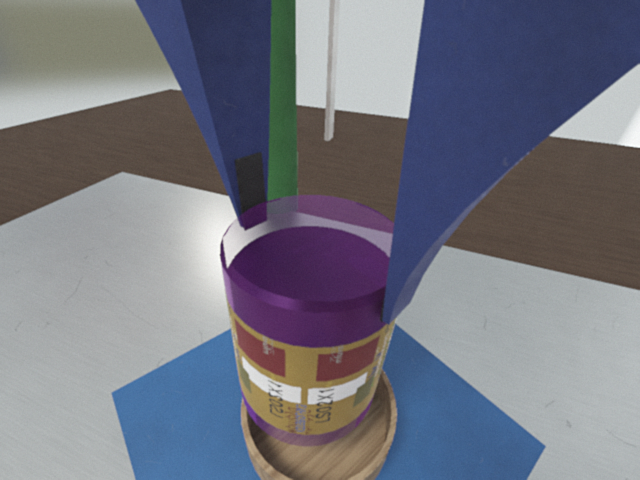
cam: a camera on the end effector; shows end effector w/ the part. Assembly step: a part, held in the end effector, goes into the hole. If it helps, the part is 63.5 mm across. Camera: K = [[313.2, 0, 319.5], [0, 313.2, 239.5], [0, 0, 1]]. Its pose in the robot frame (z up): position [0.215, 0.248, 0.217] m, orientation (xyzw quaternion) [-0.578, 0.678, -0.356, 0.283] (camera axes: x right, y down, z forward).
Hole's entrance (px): [319, 397]
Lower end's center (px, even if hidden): [308, 375]
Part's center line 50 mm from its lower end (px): [312, 303]
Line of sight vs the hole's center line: 27°
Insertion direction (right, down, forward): [-0.03, 0.81, 0.59]
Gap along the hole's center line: 10.4 mm
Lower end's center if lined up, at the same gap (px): [319, 386]
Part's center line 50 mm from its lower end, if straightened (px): [309, 304]

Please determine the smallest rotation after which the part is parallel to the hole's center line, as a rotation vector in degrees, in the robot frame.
[-2, 0, 0]

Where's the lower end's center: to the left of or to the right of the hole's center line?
Left

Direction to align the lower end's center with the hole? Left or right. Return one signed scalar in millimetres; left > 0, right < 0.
-5.6

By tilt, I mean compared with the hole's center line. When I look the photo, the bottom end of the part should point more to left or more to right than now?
right

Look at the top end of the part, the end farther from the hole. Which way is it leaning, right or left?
Right

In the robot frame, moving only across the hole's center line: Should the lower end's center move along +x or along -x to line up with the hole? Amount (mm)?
-x, 6.4 mm

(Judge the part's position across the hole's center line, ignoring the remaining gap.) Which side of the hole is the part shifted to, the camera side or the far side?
The far side, 5.4 mm.

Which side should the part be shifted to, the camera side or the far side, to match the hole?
The camera side, 5.4 mm.

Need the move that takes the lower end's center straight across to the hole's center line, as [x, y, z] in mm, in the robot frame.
[-6.4, -4.5, 0.0]

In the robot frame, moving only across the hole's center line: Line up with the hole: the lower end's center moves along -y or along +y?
-y
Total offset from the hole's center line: 7.8 mm
